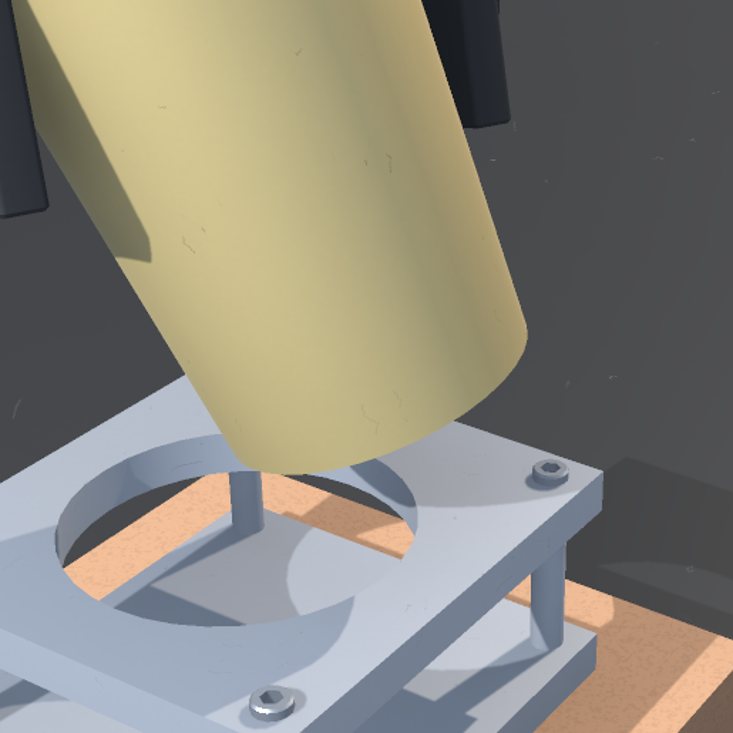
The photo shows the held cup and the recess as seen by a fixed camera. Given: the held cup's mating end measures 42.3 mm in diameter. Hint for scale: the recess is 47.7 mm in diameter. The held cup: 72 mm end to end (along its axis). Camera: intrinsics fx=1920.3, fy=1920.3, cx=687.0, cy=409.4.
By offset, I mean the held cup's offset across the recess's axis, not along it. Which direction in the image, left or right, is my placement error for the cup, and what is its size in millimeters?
Right, 19.2 mm
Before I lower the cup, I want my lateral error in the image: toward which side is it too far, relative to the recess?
The right.
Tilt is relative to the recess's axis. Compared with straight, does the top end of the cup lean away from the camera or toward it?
away
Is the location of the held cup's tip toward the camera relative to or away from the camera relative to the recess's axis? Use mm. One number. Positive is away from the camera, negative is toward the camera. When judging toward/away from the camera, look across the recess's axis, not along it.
4.2
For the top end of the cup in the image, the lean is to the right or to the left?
left
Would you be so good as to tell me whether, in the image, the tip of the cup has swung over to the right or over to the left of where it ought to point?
It has swung 21° over to the right.
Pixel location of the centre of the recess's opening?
(239, 521)
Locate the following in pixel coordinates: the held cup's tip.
(378, 382)
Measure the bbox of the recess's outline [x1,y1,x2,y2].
[56, 431, 417, 626]
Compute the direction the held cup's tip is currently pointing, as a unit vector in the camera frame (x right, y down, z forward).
[0.31, 0.83, 0.47]
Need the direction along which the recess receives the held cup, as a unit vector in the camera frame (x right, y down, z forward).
[-0.05, 0.87, 0.50]
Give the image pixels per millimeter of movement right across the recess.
7.6
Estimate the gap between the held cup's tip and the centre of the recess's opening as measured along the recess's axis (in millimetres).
18.1
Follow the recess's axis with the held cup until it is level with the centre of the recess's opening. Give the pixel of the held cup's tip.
(382, 496)
